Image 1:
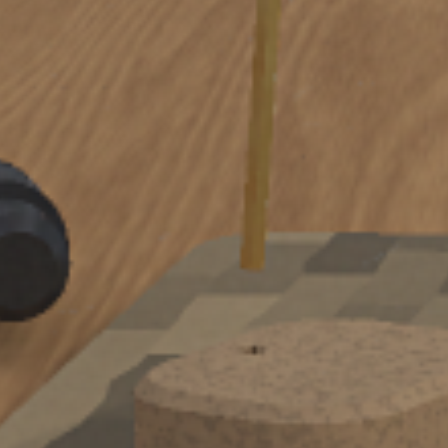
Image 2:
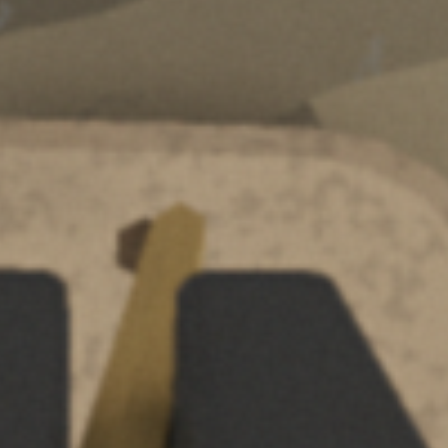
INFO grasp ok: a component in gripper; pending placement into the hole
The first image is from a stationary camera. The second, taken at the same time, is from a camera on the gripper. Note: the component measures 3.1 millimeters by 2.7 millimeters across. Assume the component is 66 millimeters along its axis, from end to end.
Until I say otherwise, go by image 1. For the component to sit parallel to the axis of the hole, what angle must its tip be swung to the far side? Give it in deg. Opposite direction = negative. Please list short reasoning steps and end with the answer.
If it were straight, the component would be seen about 78° from end-on
It's seen about 76° from end-on
Its tail end leans 78 - 76 = 2° to the near side, so its tip points to the far side
=> -2
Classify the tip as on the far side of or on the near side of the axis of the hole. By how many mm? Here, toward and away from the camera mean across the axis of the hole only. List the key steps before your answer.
Tip at (251, 268), hole at (251, 350)
Gap along the axis ≈ 9.0 mm
Pushed straight in, it lands at (253, 344)
Its miss has a component of 5.6 px to the far side
Scale that way ≈ 1.98 px/mm
Offset = 5.6 / 1.98 = 2.8 mm
=> far side, 2.8 mm
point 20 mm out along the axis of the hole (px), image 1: (248, 179)
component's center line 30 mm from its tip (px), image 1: (268, 14)
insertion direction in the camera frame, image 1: [0.02, 1.00, 0.06]
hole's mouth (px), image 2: (143, 249)
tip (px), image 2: (180, 230)
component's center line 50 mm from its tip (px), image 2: (136, 408)
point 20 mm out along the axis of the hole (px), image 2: (121, 266)
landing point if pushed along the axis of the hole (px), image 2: (187, 224)
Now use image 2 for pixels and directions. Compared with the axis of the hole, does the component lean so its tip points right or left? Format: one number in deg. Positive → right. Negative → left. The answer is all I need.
-1
